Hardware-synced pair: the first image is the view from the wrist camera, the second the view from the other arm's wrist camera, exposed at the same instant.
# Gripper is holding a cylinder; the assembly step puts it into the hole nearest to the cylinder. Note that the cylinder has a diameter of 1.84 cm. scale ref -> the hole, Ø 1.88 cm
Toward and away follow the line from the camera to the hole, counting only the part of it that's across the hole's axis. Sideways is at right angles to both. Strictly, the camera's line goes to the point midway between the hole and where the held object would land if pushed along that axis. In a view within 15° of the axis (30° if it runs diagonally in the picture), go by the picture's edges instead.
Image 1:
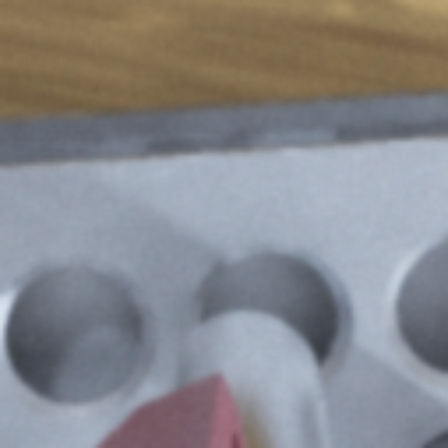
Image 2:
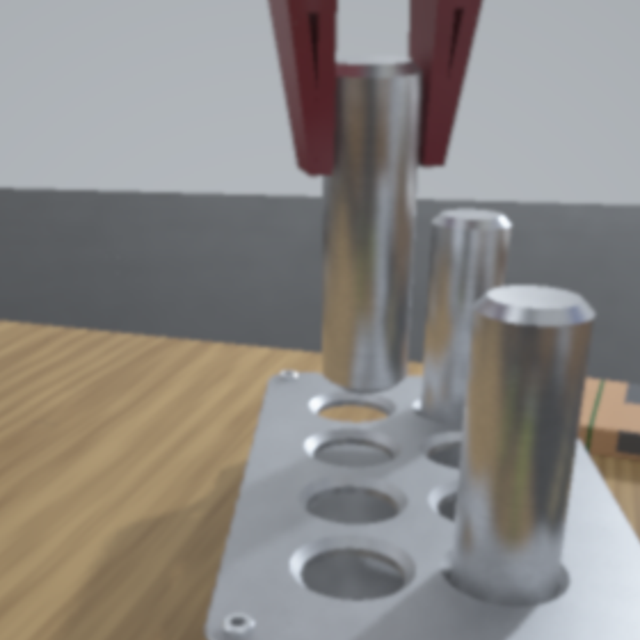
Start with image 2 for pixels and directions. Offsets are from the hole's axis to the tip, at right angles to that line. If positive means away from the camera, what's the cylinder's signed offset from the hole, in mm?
-5 mm
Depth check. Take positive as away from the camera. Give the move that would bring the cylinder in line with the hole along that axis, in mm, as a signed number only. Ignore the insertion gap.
+5
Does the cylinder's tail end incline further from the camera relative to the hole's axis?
No
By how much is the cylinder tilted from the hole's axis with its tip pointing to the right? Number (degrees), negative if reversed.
1
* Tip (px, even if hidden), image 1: [244, 381]
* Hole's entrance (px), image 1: [271, 325]
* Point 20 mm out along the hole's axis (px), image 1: [289, 367]
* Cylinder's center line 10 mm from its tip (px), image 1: [244, 406]
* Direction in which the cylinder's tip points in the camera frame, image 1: [0.05, -0.03, 1.00]
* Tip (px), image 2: [364, 379]
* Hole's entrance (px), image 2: [352, 447]
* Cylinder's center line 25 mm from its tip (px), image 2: [367, 268]
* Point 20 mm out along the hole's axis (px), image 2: [355, 364]
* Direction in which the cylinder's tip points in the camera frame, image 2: [0.01, 0.88, 0.47]
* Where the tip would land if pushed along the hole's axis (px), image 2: [361, 456]
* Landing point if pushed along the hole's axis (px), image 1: [232, 342]
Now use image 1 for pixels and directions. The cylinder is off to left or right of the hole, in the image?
Left
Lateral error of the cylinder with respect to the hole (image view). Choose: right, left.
Left
